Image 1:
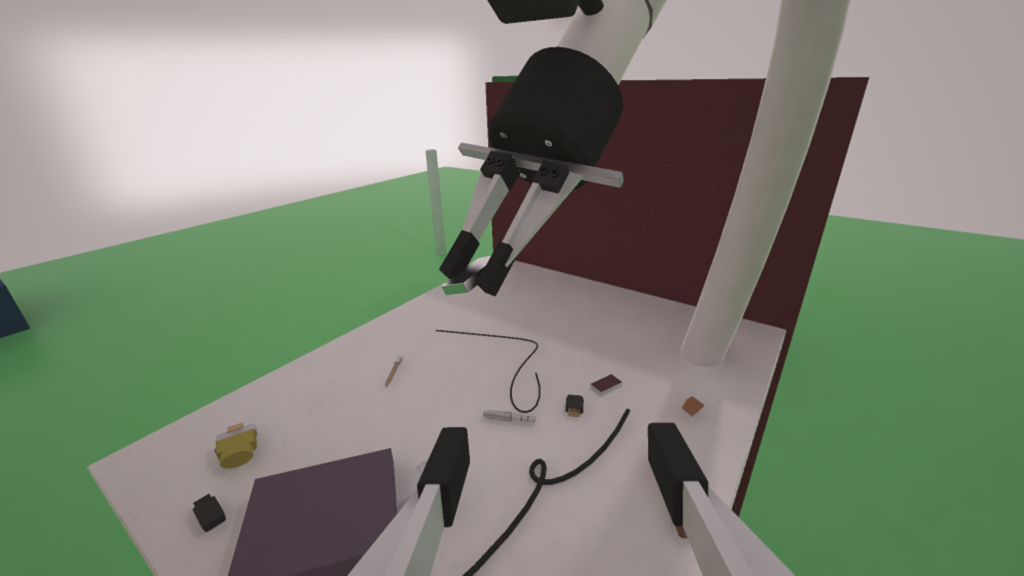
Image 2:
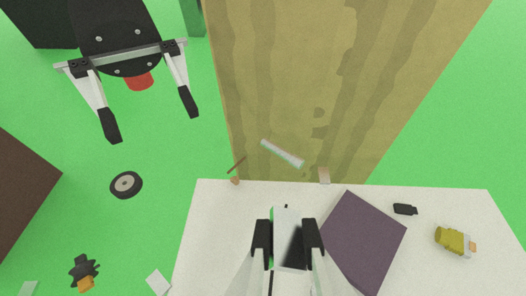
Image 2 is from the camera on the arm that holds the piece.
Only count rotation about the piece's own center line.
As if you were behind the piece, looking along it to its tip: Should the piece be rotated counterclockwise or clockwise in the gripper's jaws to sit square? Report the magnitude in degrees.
26° counterclockwise
